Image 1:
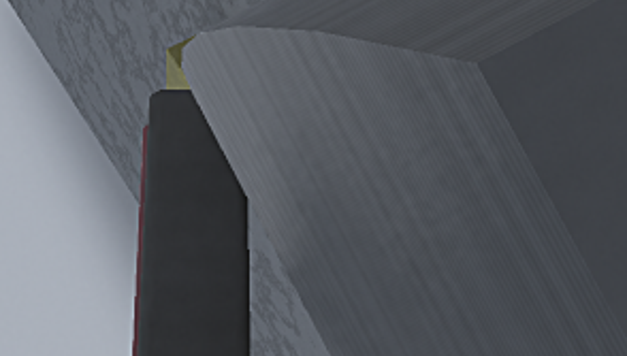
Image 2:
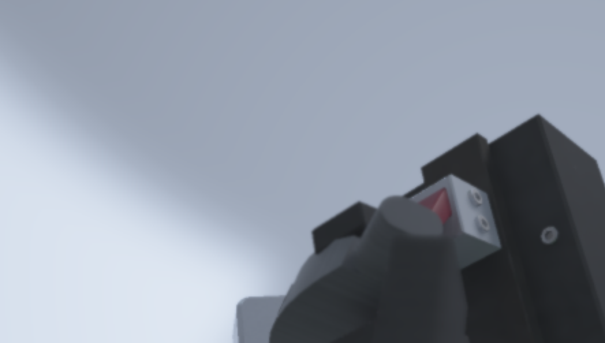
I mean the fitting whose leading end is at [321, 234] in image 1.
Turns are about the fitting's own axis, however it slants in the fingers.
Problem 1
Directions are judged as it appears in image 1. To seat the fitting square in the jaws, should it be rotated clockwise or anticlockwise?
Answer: clockwise
